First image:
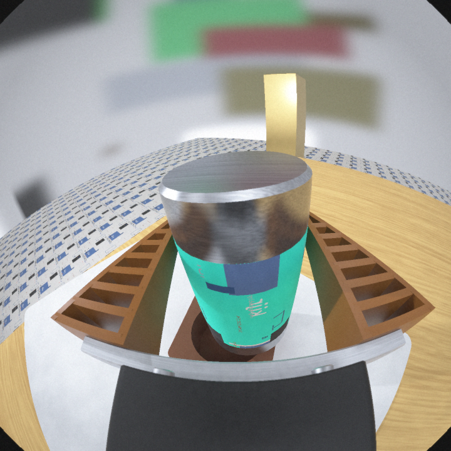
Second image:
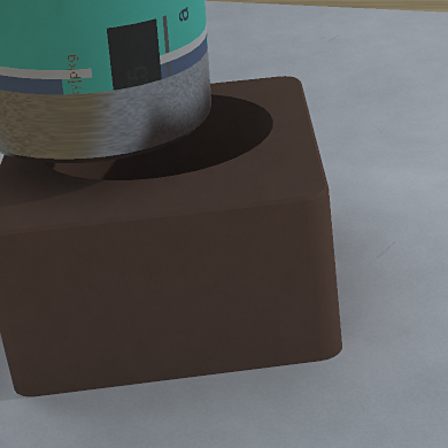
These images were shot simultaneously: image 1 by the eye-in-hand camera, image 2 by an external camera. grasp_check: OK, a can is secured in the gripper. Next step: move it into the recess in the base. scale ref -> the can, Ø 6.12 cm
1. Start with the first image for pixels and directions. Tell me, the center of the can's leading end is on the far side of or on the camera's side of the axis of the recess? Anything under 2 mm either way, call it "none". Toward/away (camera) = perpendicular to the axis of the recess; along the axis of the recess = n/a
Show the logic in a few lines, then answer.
The first image: lower end at (248, 320), recess at (228, 330)
The second image: lower end at (91, 117), recess at (156, 133)
Let g be the gap along the axis, d the offset away from the first image's camera, and s the offset to the right in the first image
s ≈ 16.9 mm
In the first image it looks 5.0 mm out along the axis: 0.38 g + 0.92 d - 0.12 s = 5.0
In the second image it looks 6.3 mm out along the axis: 0.94 g - 0.33 d - 0.08 s = 6.3
Solving: g = 9.5 mm, d = 3.7 mm
So: far side
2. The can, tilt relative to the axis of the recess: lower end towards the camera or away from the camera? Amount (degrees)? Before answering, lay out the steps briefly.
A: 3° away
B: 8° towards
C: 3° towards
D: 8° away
Lower end at (248, 320)
50 mm back along its center line: (245, 281)
If it were straight, that would be at (250, 284)
The difference has a component of 3.8 px away from the camera
At about 1.34 px/mm, that's 3.8 / 1.34 = 2.8 mm
Its back end leans asin(2.8 / 50) = 3° that way, so its lower end points towards the camera
So: C
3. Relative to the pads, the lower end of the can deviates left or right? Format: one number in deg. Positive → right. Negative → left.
3
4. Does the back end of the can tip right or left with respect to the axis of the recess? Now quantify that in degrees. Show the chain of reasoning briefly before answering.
Lower end at (248, 320)
50 mm back along its center line: (245, 281)
If it were straight, that would be at (250, 284)
The difference has a component of 4.1 px left
At about 1.68 px/mm, that's 4.1 / 1.68 = 2.4 mm
Its back end leans asin(2.4 / 50) = 3° that way, so its lower end points right
So: left, 3°
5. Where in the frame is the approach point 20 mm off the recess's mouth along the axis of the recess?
(226, 320)
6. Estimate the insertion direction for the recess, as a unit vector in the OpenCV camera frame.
[0.08, 0.81, 0.58]
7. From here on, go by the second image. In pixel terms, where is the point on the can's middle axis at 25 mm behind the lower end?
(80, 21)
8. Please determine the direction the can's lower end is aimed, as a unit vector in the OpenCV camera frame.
[0.00, 0.87, 0.49]
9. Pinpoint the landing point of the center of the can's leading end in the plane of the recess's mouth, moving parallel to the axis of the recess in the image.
(98, 151)
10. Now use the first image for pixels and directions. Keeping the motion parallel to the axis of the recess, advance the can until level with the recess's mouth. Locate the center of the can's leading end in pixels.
(248, 325)
